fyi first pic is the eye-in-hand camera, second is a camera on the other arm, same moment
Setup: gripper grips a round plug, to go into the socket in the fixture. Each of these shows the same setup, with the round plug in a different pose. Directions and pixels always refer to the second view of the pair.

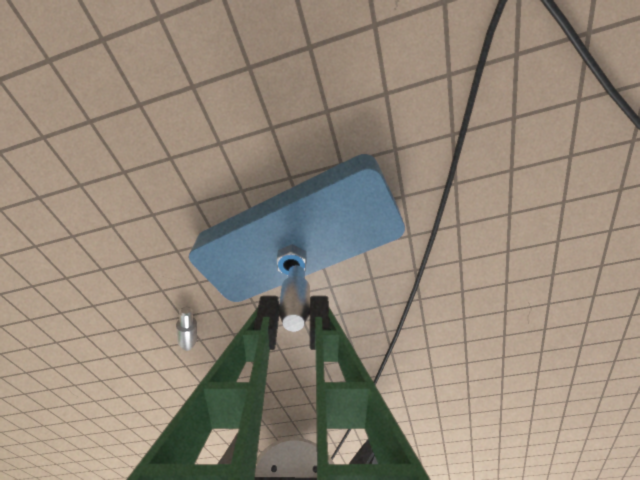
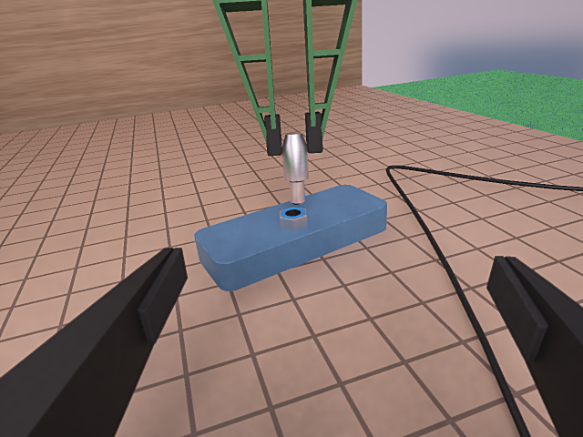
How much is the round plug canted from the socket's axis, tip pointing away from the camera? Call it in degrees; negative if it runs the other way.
-8.3
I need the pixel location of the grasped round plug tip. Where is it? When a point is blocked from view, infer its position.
(297, 203)
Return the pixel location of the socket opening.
(293, 212)
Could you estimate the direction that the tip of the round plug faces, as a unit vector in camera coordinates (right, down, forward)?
[0.06, 0.95, 0.32]

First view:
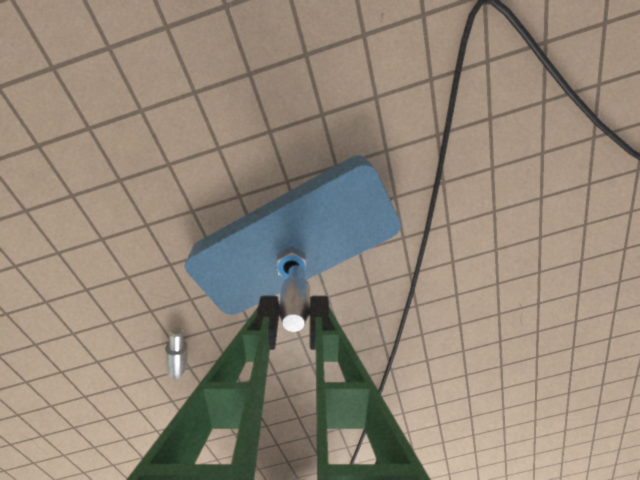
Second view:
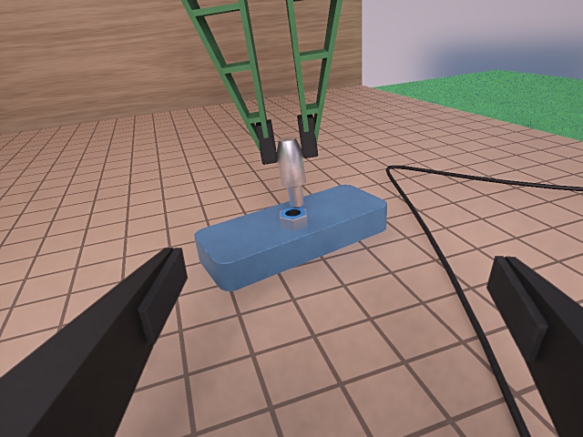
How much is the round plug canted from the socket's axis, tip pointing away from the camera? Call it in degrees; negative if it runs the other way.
0.0
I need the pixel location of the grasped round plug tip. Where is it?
(297, 205)
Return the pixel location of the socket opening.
(293, 212)
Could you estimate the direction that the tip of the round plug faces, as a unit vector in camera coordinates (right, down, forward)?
[0.14, 0.88, 0.45]
